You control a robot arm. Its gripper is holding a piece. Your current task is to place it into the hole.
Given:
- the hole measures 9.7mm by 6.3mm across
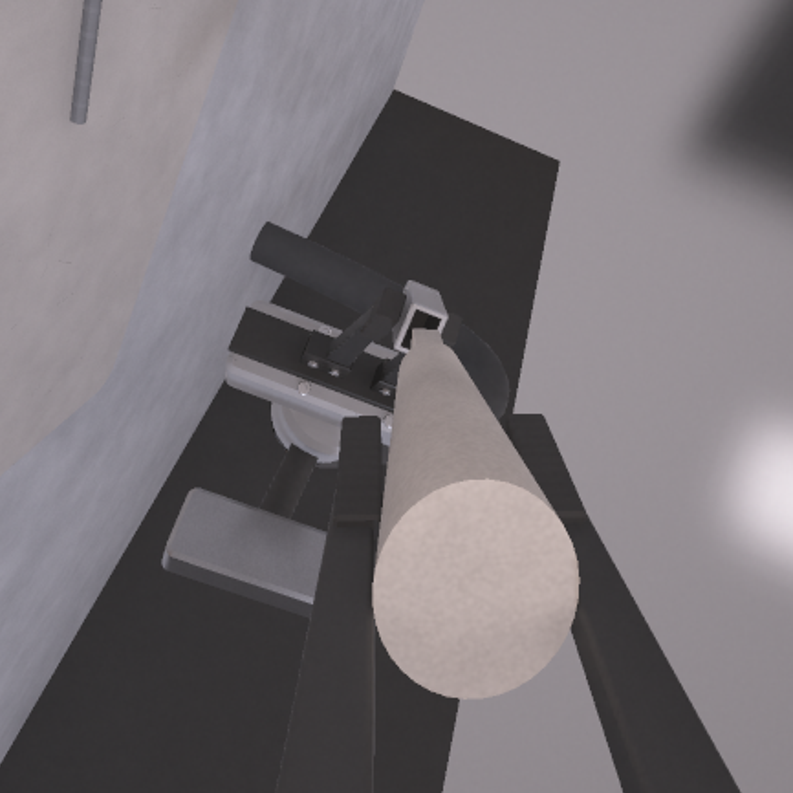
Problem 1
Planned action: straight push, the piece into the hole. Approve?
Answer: Not yet. Twist the piece 18 degrees clockwise, as seen from its tail end. Then push it straight in.
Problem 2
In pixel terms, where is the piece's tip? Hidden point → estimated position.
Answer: (423, 348)
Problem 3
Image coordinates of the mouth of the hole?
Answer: (420, 332)
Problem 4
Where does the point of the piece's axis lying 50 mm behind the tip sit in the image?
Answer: (448, 465)
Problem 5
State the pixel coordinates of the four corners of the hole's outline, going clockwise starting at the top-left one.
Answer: (416, 309), (440, 319), (425, 355), (401, 345)
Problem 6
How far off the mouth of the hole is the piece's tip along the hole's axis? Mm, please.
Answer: 10.8 mm
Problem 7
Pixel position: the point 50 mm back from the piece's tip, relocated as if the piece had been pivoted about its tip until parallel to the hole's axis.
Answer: (448, 465)
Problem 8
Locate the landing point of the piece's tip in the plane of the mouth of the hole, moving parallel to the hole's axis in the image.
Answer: (420, 333)
